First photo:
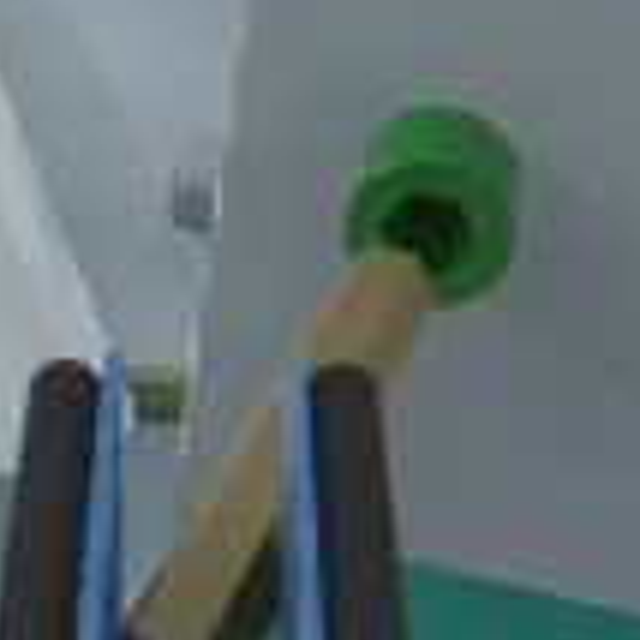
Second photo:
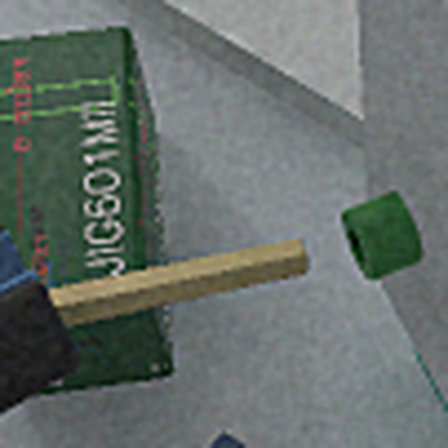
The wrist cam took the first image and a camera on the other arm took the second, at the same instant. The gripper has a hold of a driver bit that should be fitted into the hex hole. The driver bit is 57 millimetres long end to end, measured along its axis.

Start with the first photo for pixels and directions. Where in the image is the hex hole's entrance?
(427, 235)
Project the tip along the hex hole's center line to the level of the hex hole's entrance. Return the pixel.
(401, 228)
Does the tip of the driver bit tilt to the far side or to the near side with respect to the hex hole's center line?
far side
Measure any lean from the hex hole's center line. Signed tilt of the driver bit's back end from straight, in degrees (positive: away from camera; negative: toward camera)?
-7.5°
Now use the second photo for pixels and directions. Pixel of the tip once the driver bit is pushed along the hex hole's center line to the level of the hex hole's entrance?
(351, 237)
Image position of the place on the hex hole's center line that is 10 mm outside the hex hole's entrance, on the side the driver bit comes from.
(304, 267)
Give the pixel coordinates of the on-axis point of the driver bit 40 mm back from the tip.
(70, 305)
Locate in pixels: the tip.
(303, 256)
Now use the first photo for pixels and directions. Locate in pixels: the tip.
(388, 286)
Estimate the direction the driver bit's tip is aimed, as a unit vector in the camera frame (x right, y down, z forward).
[0.27, -0.15, 0.95]
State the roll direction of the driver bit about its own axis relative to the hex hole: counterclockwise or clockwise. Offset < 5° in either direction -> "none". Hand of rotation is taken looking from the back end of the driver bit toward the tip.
none
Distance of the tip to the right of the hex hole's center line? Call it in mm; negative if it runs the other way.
-2
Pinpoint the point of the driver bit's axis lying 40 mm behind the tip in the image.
(247, 537)
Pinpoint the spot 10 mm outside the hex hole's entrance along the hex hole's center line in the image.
(413, 300)
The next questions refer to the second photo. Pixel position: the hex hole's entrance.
(356, 246)
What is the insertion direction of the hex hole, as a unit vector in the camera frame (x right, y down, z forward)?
[0.90, -0.37, 0.21]
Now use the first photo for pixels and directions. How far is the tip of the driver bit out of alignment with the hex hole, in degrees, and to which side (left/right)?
6.3 degrees, right
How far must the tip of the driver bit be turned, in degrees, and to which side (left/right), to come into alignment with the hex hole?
6.3 degrees, left
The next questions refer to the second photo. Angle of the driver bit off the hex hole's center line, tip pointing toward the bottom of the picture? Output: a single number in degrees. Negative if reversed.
9.2
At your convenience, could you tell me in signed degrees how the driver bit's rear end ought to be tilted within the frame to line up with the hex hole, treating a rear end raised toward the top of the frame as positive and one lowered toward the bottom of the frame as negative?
-9.2°
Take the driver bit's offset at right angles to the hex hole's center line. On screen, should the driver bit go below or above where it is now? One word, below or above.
below
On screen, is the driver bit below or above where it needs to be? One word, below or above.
above
